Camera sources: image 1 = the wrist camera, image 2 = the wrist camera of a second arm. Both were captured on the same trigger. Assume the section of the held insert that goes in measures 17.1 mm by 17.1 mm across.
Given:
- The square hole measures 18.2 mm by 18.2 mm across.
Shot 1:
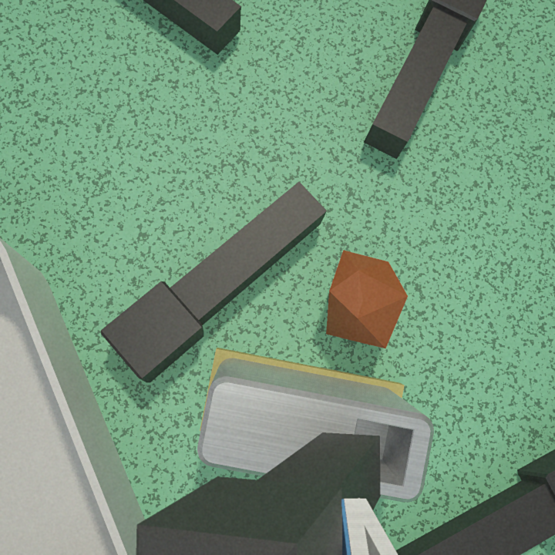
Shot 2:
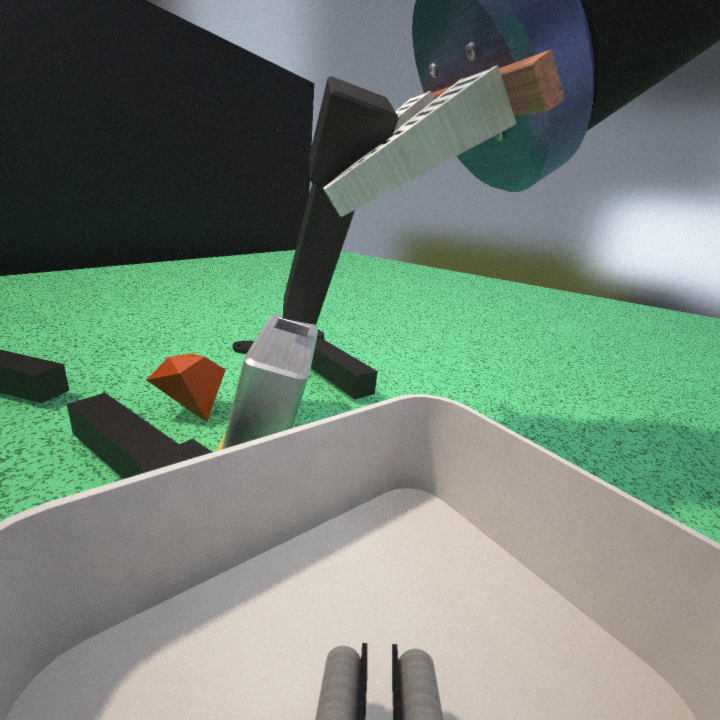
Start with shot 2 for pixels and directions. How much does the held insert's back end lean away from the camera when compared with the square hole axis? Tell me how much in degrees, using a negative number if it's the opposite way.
-21
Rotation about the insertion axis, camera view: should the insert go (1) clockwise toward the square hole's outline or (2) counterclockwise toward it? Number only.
1
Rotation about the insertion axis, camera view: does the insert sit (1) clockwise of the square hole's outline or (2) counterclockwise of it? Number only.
2
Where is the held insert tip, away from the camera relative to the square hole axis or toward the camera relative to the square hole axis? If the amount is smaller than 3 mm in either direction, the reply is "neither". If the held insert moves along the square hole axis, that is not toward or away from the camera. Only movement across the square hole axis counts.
Toward
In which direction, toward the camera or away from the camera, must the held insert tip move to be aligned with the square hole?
Away
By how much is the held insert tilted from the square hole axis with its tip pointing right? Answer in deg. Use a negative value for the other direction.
0
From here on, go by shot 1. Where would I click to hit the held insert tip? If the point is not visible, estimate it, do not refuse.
[351, 463]
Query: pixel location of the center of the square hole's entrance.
[380, 453]
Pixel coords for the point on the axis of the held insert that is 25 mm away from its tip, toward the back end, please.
[332, 485]
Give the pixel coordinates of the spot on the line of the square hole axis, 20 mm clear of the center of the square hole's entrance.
[395, 472]
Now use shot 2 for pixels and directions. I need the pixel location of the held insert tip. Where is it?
[299, 311]
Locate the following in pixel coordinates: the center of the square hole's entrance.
[292, 327]
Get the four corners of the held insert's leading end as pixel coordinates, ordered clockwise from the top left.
[283, 297], [315, 304], [316, 325], [282, 318]
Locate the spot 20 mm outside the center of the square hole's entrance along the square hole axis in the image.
[302, 293]
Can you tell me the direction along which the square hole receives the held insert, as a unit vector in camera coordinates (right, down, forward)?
[-0.32, 0.88, 0.35]
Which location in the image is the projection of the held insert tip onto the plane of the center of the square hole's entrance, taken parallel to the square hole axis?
[292, 334]
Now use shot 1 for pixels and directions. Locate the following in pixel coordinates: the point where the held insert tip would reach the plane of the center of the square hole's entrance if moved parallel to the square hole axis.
[343, 451]
